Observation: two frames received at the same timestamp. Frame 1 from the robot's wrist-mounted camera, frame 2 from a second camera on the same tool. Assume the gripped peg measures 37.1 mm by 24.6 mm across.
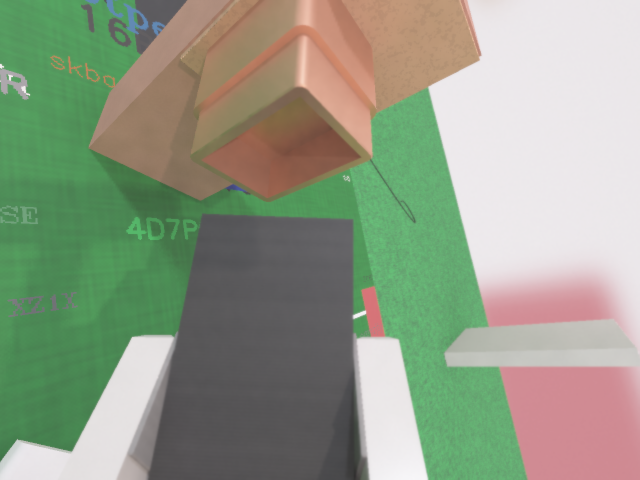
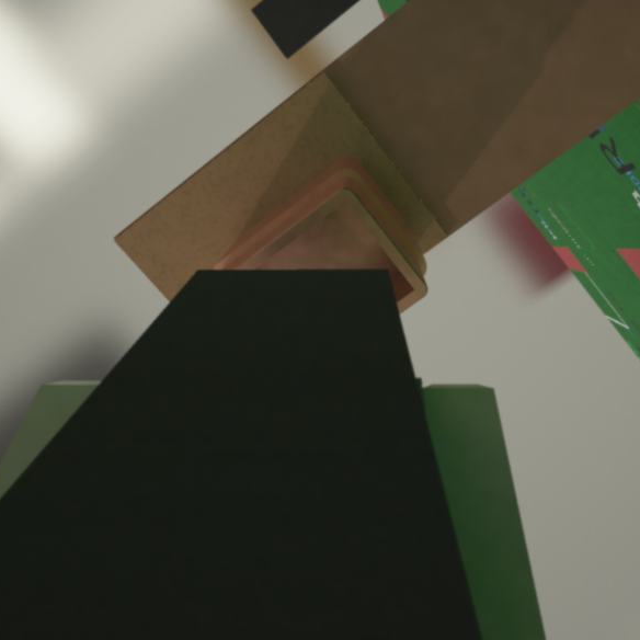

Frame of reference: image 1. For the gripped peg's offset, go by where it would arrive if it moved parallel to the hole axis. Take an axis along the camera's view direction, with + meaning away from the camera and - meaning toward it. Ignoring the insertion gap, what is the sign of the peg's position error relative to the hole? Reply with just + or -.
+
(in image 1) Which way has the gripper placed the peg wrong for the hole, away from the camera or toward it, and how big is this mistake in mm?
Away from the camera, 2.1 mm.
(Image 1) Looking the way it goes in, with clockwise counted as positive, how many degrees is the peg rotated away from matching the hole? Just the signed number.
+38
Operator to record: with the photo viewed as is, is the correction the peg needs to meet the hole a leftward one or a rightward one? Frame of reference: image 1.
Leftward
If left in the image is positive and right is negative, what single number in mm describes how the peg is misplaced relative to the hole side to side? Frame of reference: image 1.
-2.6 mm
